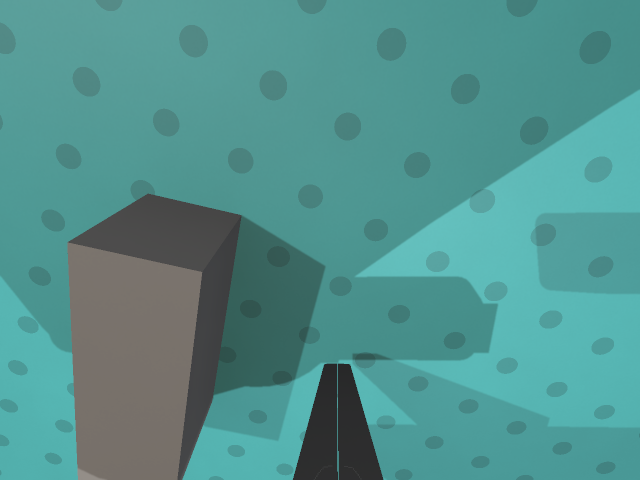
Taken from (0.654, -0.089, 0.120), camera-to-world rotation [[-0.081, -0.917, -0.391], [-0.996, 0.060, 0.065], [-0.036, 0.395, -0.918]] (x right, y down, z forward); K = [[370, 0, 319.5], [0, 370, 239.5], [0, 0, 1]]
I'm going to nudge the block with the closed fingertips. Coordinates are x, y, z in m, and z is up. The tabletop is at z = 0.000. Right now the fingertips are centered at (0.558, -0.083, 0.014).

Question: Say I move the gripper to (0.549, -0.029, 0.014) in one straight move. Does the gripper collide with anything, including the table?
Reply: Yes

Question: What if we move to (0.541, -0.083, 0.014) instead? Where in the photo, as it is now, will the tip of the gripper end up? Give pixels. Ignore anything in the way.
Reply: (339, 402)

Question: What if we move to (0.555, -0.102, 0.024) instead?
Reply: (392, 392)
